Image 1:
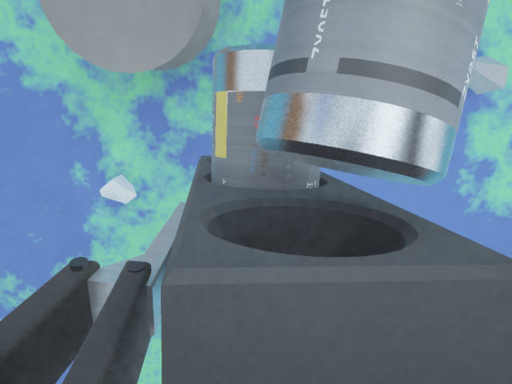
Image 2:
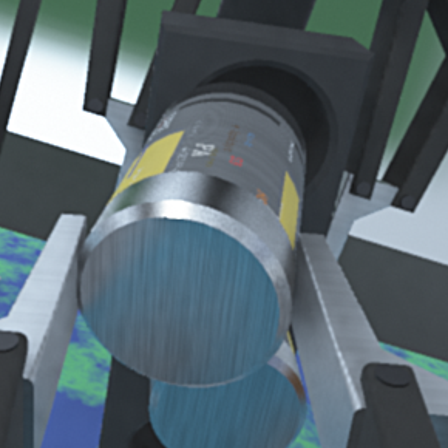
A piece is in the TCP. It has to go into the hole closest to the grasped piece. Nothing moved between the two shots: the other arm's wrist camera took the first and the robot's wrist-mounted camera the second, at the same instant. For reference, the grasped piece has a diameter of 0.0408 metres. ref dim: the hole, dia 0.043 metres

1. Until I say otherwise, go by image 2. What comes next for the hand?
Tilt the piece's rear end 12 degrees to the right, pivoting on its leading end. Shift the piece 7.7 mm to the right and 3.0 mm further from the camera. Then guide it straight in.
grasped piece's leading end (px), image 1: (342, 167)
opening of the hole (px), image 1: (303, 219)
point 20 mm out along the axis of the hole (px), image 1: (309, 128)
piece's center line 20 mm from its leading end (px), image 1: (363, 78)
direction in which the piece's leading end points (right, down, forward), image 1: [-0.21, 0.98, 0.06]
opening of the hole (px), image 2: (254, 141)
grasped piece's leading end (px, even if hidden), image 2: (228, 153)
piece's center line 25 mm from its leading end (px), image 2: (214, 194)
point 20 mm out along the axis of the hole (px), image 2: (263, 165)
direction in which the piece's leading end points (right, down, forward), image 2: [0.24, -0.43, 0.87]
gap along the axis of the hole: 11.6 mm
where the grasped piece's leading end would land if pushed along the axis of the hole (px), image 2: (225, 139)
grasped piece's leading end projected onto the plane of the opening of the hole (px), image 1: (338, 218)
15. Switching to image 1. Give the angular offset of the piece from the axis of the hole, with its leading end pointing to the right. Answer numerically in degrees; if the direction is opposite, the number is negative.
-8
